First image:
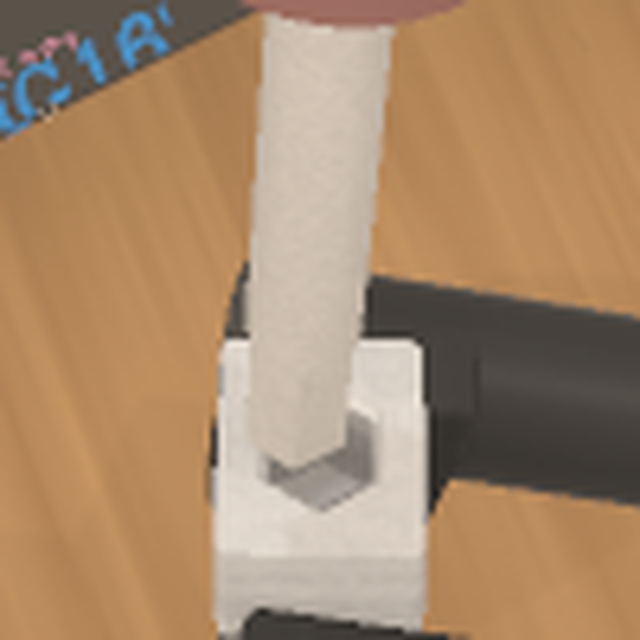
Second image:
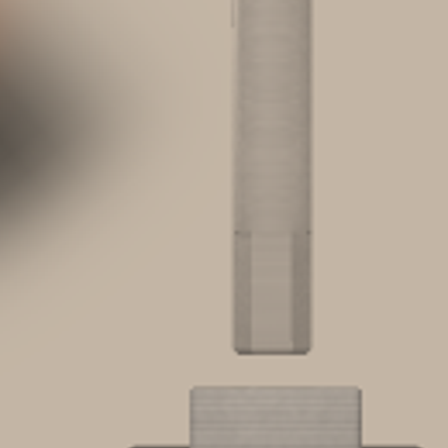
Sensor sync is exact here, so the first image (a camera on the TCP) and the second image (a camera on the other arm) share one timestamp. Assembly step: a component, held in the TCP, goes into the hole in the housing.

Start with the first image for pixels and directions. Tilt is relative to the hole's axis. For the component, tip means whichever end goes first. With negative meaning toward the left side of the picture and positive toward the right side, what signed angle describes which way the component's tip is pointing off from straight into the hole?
-3.0°
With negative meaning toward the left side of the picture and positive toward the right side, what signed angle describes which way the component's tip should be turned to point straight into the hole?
+3.0°
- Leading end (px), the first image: (295, 420)
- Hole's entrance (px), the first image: (320, 444)
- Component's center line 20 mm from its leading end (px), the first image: (313, 210)
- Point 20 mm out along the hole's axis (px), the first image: (321, 237)
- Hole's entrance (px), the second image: (275, 388)
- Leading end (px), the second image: (272, 354)
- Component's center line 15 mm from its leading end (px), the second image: (272, 173)
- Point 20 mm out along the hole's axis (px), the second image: (275, 146)
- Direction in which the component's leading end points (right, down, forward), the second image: [0.00, 1.00, 0.03]
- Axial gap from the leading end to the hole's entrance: 3 mm
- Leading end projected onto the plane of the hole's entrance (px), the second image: (272, 388)
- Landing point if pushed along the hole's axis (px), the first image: (295, 448)
